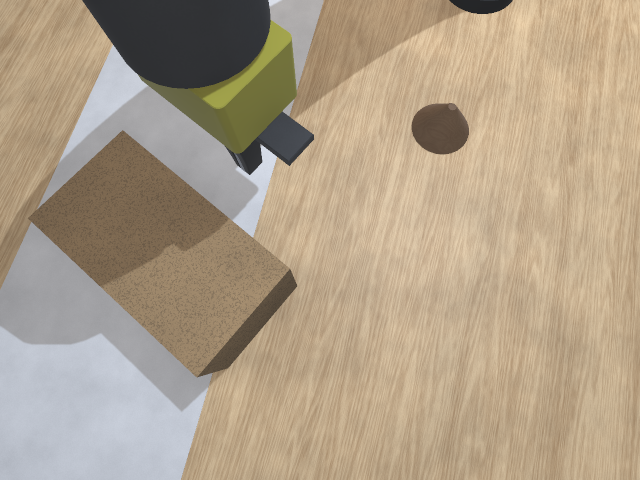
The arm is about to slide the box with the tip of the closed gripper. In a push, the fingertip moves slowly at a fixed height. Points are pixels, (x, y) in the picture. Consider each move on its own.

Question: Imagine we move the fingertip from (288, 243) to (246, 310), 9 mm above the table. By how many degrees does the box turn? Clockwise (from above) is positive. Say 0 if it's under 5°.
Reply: 31

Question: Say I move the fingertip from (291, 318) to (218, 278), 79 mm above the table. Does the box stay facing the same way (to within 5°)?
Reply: Yes.

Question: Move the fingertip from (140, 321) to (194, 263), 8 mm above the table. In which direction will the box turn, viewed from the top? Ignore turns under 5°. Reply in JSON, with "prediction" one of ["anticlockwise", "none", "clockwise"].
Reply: {"prediction": "none"}

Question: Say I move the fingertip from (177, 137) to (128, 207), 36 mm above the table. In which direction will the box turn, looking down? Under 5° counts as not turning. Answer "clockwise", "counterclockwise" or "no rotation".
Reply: counterclockwise

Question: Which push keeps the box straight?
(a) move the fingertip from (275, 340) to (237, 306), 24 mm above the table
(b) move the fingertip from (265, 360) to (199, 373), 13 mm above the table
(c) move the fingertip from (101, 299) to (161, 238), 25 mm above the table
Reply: (a)

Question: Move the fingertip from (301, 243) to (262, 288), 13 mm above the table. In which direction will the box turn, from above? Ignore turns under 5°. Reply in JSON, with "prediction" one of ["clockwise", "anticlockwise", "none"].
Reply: {"prediction": "clockwise"}
